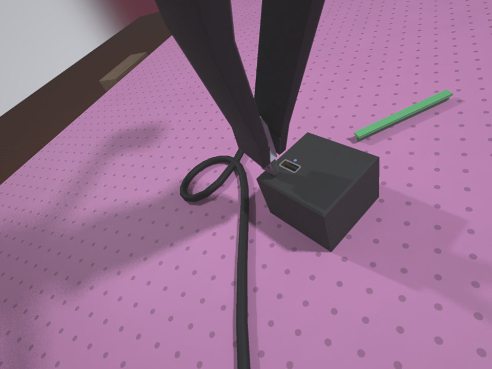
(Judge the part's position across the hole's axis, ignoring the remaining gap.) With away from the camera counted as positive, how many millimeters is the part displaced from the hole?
-1.6 mm
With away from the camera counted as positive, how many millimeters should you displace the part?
1.6 mm
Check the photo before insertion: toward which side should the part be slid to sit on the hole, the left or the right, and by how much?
The right, 12.3 mm
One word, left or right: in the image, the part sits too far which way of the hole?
left
